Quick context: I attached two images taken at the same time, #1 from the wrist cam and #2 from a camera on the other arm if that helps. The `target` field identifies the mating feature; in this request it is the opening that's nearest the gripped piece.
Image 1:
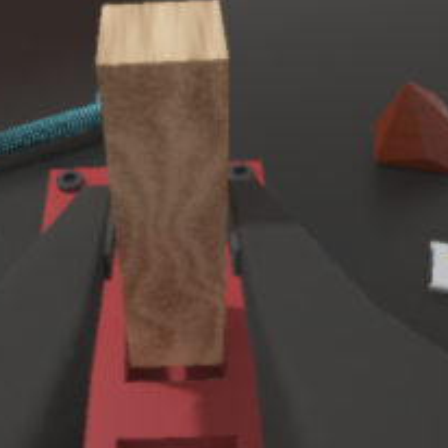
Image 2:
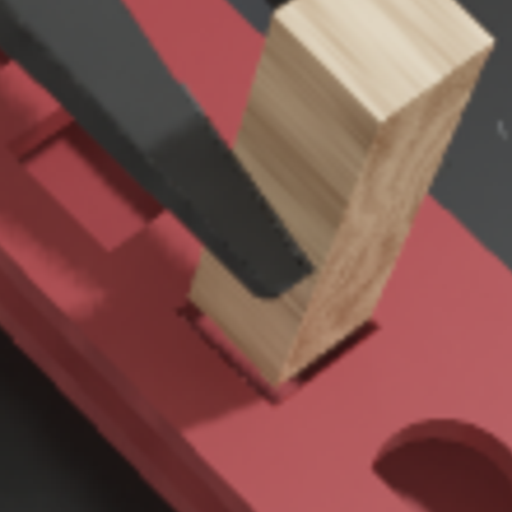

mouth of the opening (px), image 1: (175, 339)
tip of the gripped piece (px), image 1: (176, 329)
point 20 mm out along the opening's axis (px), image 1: (172, 275)
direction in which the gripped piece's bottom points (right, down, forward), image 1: [0.09, 0.78, 0.61]
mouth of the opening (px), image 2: (277, 317)
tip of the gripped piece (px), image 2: (279, 306)
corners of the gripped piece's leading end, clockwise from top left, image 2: (188, 295), (283, 226), (370, 316), (275, 388)
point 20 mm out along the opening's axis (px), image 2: (298, 240)
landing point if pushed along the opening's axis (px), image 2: (276, 318)
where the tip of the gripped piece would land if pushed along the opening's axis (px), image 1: (176, 339)

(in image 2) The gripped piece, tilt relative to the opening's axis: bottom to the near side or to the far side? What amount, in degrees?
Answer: 2° to the far side

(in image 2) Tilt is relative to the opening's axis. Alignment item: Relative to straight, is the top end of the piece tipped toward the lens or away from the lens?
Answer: The top end is tipped 2° toward the lens.

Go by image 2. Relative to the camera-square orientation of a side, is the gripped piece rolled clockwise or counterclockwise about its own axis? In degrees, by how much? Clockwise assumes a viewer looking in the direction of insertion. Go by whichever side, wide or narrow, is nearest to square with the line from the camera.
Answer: 30° clockwise

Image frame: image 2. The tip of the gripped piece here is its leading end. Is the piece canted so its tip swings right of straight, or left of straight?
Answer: Left

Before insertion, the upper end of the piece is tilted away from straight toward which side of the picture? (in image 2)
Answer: Right
